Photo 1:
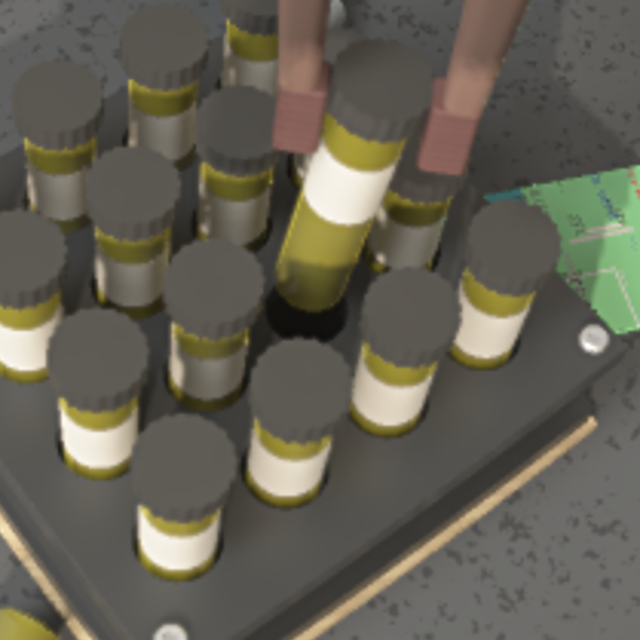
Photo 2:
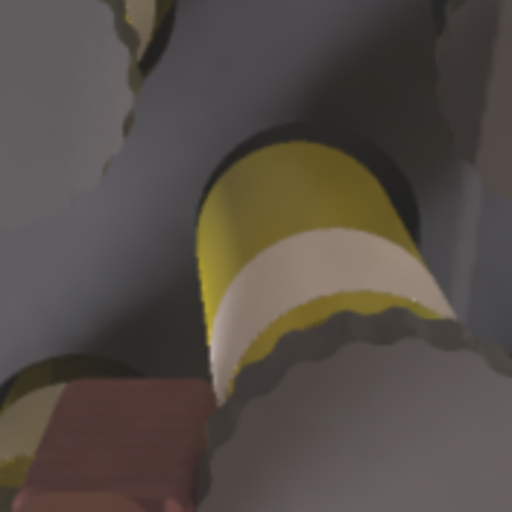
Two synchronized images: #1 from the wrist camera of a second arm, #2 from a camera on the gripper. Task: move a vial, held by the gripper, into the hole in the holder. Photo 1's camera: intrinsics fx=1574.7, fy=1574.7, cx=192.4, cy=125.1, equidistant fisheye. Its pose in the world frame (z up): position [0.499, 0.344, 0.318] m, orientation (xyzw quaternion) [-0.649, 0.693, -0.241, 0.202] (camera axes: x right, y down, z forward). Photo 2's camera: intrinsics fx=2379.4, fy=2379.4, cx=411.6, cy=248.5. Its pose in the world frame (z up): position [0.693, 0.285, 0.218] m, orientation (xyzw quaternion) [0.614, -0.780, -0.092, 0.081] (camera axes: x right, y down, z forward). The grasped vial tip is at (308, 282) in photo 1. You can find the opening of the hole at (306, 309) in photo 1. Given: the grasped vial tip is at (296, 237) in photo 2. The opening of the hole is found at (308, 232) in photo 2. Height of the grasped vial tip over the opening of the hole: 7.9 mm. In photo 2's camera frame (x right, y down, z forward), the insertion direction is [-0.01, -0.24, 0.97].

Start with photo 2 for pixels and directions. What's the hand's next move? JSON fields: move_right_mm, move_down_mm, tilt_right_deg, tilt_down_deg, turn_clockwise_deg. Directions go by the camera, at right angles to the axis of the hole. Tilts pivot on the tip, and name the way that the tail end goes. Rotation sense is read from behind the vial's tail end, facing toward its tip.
{"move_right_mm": 0.6, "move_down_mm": 1.5, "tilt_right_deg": -6, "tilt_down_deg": 2, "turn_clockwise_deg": 0}
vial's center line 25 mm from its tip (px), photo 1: (335, 211)
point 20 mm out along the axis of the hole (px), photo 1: (316, 257)
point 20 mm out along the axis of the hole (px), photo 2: (299, 303)
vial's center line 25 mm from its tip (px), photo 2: (324, 321)
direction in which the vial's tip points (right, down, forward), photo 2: [-0.12, -0.21, 0.97]
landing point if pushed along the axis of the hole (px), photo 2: (299, 212)
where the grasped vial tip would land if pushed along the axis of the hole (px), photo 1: (304, 302)
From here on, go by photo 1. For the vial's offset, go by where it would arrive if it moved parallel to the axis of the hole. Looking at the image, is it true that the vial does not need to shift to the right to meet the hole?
No
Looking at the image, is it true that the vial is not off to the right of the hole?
Yes
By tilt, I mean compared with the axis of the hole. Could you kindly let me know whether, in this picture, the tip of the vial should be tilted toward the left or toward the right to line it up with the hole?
The tip should be tilted toward the right.
